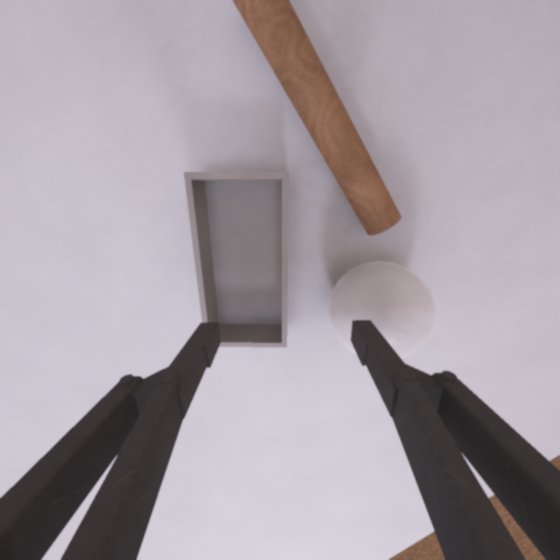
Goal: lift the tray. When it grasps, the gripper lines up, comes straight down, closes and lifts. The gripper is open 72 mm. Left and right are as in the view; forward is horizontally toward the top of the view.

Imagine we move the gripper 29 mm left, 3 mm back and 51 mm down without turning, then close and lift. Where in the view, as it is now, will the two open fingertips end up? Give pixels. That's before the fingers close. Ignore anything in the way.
(198, 299) and (294, 298)

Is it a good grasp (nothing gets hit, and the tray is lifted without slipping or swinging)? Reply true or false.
true

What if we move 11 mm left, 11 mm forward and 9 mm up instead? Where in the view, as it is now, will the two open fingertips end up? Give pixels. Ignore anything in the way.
(193, 323) and (336, 321)

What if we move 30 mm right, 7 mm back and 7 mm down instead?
(274, 336) and (397, 335)

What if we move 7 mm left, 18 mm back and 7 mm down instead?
(214, 352) and (334, 351)

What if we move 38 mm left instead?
(150, 332) and (280, 330)

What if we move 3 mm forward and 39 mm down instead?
(233, 298) and (336, 296)

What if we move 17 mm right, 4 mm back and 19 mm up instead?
(246, 361) and (396, 359)

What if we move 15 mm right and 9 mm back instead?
(247, 346) and (376, 344)
